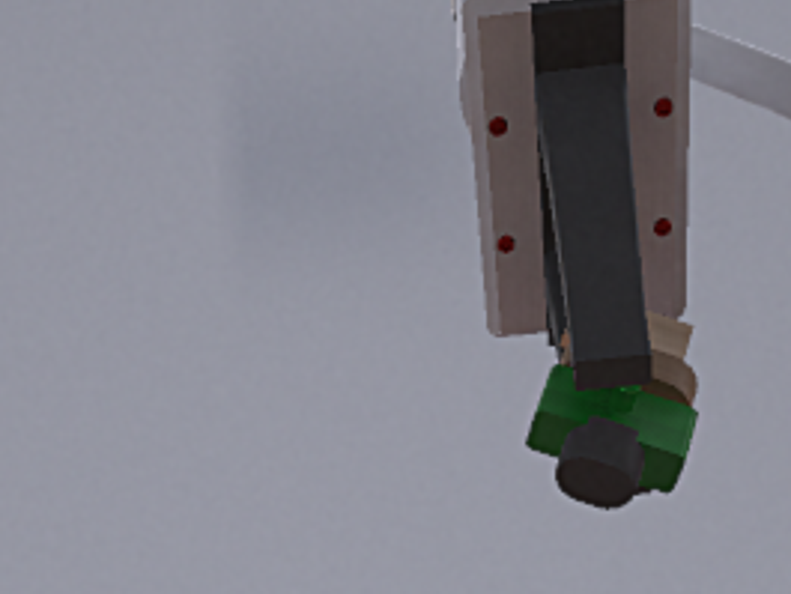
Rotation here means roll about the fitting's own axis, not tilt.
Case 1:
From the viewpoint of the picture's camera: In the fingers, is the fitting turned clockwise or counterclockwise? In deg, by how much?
clockwise, 17.2 deg
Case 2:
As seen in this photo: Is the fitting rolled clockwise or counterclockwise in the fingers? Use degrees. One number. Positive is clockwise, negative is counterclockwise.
17.2
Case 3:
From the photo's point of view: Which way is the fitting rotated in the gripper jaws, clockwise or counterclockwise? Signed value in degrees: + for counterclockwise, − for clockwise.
-17.2
